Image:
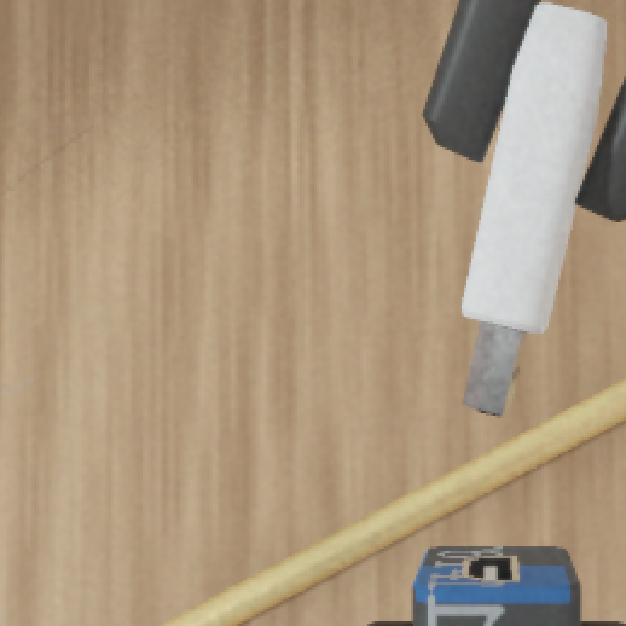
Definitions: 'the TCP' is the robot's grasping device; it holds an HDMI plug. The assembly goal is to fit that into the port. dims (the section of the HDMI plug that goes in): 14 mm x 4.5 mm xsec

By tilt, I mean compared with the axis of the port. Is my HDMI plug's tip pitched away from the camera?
Yes.

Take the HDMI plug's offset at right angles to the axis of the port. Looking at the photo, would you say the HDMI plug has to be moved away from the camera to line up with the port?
Yes

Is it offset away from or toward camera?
Toward

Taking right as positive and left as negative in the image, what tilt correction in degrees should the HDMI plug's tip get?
13°
